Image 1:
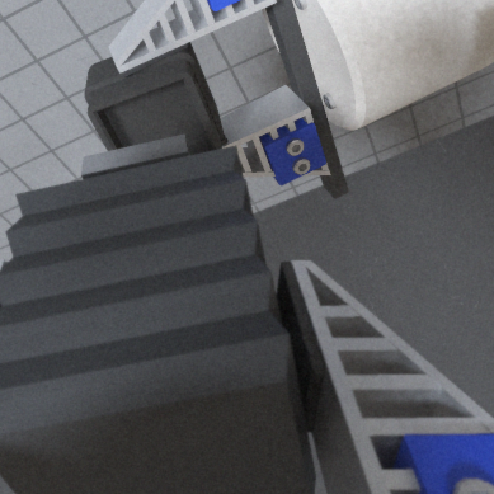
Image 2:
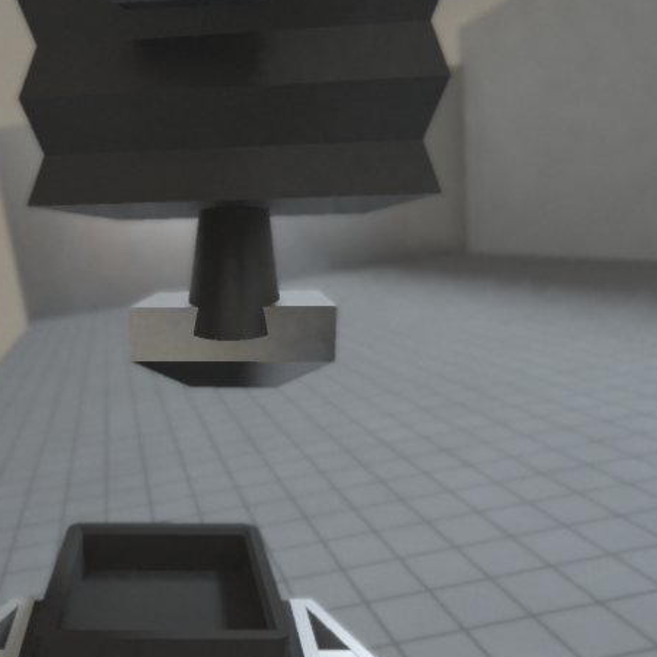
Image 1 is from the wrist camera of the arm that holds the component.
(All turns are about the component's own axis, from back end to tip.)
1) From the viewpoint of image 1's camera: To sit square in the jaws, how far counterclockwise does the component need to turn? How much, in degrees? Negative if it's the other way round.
-14.5
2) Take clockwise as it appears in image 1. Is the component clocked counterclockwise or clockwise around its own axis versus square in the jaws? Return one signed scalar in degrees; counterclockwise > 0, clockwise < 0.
14.5
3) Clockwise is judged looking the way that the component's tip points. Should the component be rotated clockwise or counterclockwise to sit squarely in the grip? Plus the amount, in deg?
Clockwise, 14.5 deg
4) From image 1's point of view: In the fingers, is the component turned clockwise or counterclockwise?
Counterclockwise
